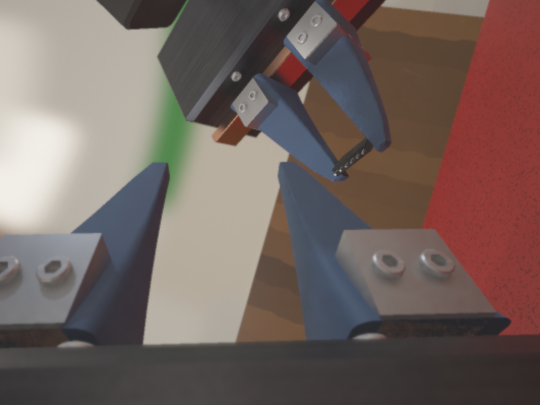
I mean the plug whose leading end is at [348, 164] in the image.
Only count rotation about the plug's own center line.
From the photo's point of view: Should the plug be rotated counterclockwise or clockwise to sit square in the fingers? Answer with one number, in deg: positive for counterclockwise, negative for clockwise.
0
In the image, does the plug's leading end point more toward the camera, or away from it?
toward
